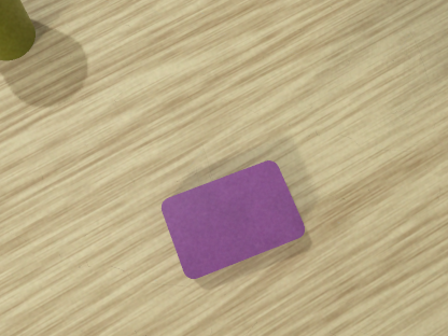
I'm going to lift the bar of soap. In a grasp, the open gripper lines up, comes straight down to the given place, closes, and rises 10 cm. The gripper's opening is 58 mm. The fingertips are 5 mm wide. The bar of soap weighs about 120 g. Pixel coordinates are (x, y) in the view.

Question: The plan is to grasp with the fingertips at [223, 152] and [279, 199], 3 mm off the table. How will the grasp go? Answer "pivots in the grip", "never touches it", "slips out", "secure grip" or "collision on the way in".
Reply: collision on the way in
